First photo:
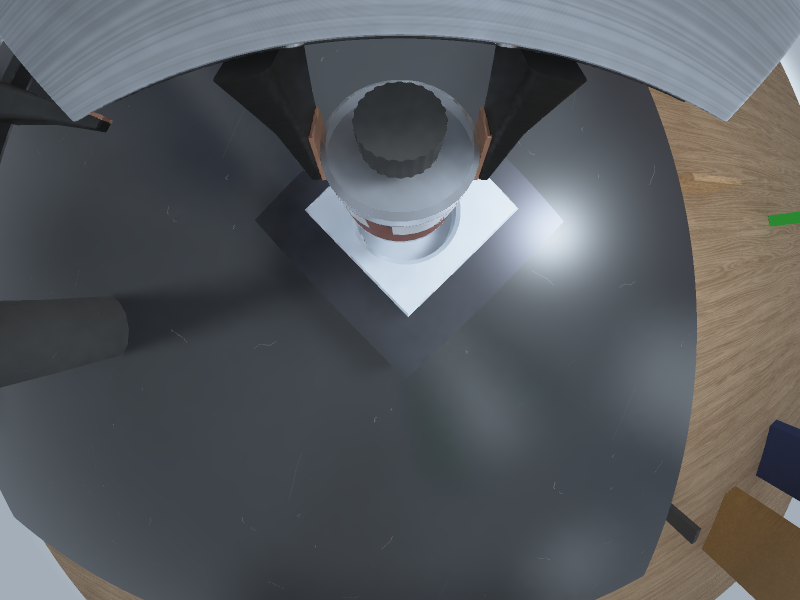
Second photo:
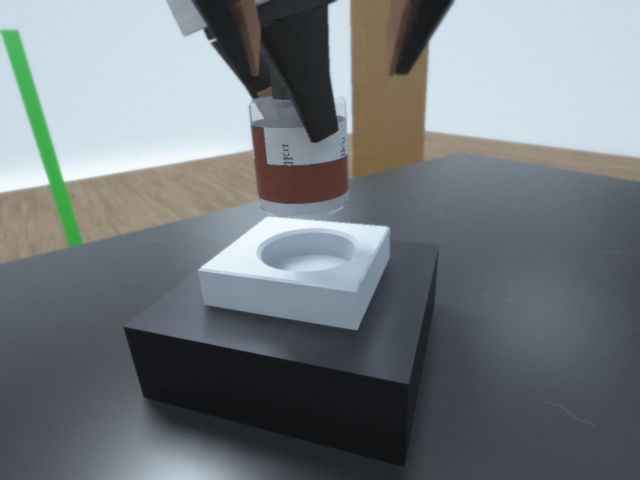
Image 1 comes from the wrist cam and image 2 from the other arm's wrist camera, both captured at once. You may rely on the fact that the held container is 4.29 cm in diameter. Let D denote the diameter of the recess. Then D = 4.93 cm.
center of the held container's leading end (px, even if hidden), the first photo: (399,191)
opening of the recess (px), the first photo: (405,209)
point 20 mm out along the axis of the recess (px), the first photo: (406,198)
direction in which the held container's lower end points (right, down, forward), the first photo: [0.00, -0.06, 1.00]
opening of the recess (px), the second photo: (308,247)
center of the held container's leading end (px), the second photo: (304,204)
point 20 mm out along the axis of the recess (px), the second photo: (306,210)
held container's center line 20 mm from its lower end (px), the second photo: (301,163)
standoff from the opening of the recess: 24.2 mm
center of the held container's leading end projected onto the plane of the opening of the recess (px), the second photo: (307,249)
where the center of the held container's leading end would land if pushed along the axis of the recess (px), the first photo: (399,205)

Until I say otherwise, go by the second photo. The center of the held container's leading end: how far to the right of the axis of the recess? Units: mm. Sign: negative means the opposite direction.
-0.7

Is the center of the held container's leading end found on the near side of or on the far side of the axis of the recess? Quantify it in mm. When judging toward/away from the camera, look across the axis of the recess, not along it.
3.1 mm to the near side
